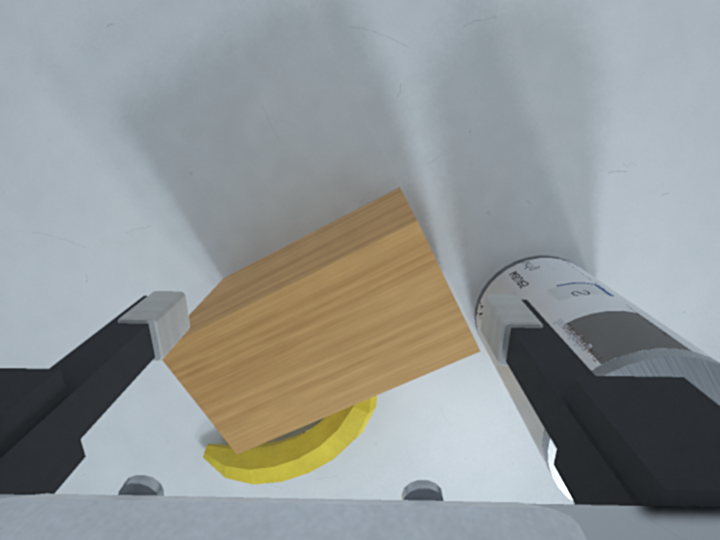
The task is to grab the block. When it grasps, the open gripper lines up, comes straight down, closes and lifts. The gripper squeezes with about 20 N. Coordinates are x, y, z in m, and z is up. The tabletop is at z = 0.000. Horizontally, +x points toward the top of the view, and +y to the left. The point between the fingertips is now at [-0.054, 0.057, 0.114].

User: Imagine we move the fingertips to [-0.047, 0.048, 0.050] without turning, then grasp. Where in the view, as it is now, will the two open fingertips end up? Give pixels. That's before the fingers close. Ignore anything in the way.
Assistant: [262, 235] and [465, 236]

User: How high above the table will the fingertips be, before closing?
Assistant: 0.050 m

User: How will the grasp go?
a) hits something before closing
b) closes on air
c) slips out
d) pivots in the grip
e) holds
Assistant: c

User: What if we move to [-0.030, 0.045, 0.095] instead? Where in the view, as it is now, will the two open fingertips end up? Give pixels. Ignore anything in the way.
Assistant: [236, 222] and [509, 224]

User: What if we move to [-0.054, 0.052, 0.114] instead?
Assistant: [205, 310] and [499, 313]

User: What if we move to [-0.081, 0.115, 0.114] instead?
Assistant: [31, 379] and [301, 382]

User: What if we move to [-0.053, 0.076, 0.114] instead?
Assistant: [127, 306] and [420, 309]

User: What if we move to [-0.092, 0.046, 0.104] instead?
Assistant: [243, 389] and [494, 392]

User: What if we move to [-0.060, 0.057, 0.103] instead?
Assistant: [203, 311] and [472, 314]

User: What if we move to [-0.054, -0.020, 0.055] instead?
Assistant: [412, 255] and [620, 256]

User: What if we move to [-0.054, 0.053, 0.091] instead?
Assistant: [226, 283] and [477, 285]
